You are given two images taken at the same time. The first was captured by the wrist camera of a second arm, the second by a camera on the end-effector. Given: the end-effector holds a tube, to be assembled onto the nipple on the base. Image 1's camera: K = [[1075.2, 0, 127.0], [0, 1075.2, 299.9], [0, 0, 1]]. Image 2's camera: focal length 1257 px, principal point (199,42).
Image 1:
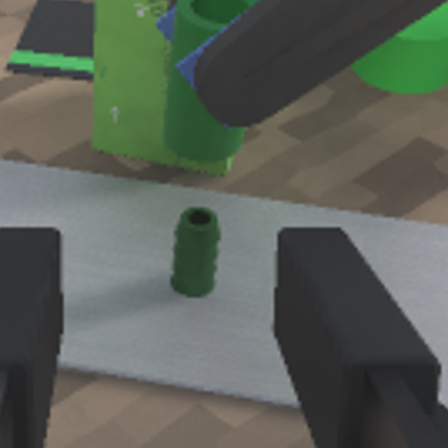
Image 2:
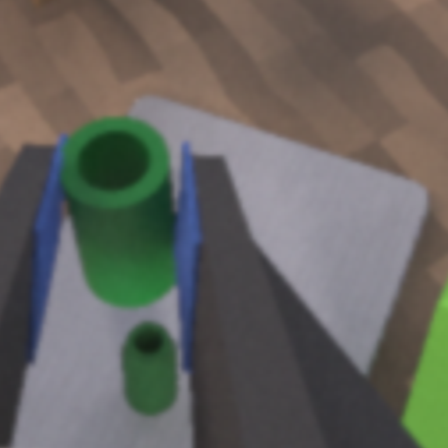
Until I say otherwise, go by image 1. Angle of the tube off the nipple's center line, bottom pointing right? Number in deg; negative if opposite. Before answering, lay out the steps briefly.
Bottom at (202,137)
20 mm back along its center line: (215,40)
If it were straight, that would be at (212,36)
The difference has a component of 4.2 px right
At about 6.07 px/mm, that's 4.2 / 6.07 = 0.7 mm
Its rear end leans asin(0.7 / 20) = 2° that way, so its bottom points left
Answer: -2
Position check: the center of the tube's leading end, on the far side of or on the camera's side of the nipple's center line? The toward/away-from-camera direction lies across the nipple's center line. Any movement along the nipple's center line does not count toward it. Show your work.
Image 1: bottom at (202,137), nipple at (199,218)
Image 2: bottom at (132,264), nipple at (148,341)
Let g be the gap along the axis, d the offset away from image 1's camera, and s the offset to the right in image 1
s ≈ -1.0 mm
In image 1 it looks 14.2 mm out along the axis: 0.79 g + 0.62 d = 14.2
In image 2 it looks -1.7 mm across the axis (right is positive): 0.93 d - 0.37 s = -1.7
Solving: g = 19.7 mm, d = -2.2 mm
Answer: Camera's side
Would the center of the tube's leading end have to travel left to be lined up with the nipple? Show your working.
Bottom at (202,137), nipple at (199,218)
Gap along the axis ≈ 19.9 mm
Pushed straight on, it lands at (193,225)
Its miss has a component of 5.2 px left
Scale that way ≈ 5.24 px/mm
Offset = 5.2 / 5.24 = 1.0 mm
Answer: No
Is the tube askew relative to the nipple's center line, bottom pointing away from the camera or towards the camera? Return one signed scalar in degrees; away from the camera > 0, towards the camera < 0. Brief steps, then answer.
If it were straight, the tube would be seen about 56° from end-on
It's seen about 53° from end-on
Its rear end leans 56 - 53 = 3° towards the camera, so its bottom points away from the camera
Answer: 3
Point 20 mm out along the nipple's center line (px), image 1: (208,130)
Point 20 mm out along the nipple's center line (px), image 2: (145,274)
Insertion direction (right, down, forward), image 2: [-0.01, 0.66, 0.75]
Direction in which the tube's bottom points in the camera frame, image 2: [0.05, 0.65, 0.76]
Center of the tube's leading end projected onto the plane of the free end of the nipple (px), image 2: (136,332)
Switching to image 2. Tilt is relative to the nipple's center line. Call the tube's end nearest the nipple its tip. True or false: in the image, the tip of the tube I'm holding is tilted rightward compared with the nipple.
True
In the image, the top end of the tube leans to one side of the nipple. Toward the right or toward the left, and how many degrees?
Toward the left, 3°
